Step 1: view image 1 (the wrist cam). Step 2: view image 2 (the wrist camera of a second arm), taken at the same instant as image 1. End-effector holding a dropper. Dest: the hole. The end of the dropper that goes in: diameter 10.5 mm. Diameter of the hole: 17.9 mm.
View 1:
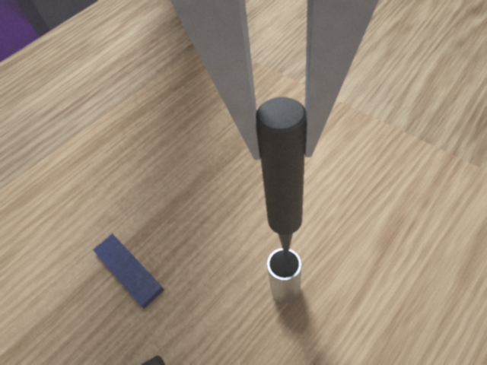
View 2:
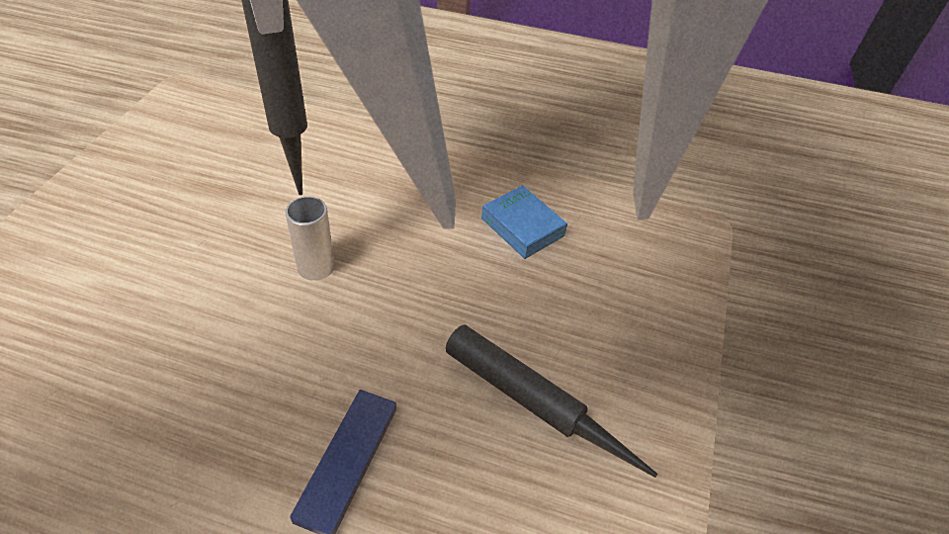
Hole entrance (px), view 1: (284, 263)
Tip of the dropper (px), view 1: (286, 254)
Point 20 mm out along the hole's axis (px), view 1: (283, 248)
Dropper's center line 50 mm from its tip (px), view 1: (284, 209)
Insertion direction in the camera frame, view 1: [0.11, 0.58, 0.81]
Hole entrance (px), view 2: (306, 209)
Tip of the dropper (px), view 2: (300, 193)
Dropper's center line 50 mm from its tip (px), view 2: (284, 107)
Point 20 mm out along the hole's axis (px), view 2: (300, 179)
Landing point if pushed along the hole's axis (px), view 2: (303, 208)
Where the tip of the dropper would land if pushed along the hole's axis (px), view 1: (286, 261)
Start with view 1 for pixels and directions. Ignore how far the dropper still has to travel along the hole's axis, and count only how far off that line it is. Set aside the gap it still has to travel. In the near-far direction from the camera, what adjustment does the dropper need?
Move it nearer the camera.
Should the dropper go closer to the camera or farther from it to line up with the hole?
Closer
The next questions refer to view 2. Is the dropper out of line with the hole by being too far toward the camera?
No
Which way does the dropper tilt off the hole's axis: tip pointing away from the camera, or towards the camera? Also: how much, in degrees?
Towards, 0.1 deg
